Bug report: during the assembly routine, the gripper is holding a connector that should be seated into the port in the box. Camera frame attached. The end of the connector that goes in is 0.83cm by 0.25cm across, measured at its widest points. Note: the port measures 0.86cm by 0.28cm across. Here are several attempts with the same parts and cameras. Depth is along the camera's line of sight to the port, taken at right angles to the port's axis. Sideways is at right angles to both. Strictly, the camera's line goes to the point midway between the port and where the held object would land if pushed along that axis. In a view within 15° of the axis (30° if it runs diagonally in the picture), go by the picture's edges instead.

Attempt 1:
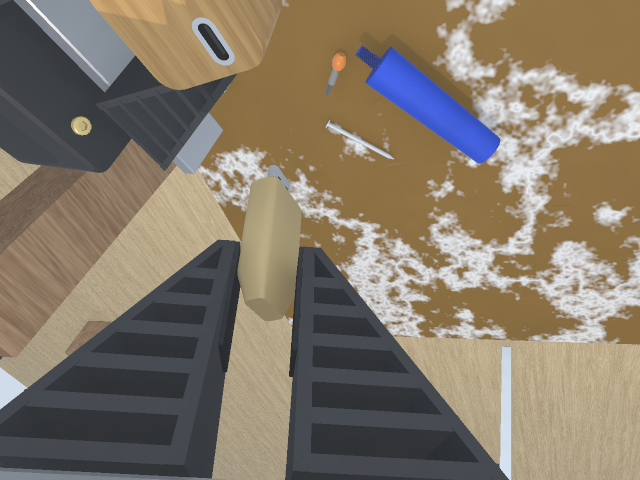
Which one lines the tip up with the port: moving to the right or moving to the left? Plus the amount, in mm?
22.5 mm left
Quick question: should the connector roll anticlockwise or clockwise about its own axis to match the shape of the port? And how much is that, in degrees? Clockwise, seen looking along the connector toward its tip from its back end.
0 degrees
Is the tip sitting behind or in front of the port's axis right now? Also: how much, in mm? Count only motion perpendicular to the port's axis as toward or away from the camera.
23.6 mm behind
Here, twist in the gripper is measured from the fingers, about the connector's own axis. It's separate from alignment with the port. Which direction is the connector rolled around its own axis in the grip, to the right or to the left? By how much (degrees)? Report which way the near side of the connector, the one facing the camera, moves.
30 degrees left
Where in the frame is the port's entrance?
(213, 42)
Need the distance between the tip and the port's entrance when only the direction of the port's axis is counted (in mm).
6.9

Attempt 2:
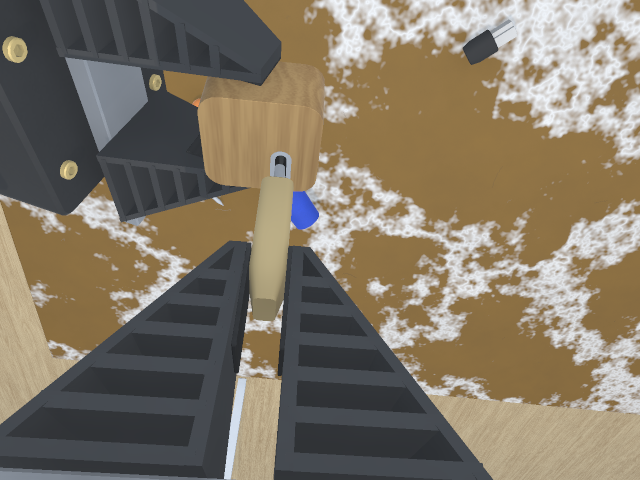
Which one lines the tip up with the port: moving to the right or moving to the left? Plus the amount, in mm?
0.0 mm
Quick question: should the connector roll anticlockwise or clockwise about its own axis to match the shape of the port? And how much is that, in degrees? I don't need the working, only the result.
0 degrees
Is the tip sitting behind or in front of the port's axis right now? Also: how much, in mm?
0.0 mm
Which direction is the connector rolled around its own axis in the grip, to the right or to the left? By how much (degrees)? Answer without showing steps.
0 degrees
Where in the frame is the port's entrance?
(280, 168)
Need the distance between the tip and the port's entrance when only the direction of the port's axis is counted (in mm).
2.7
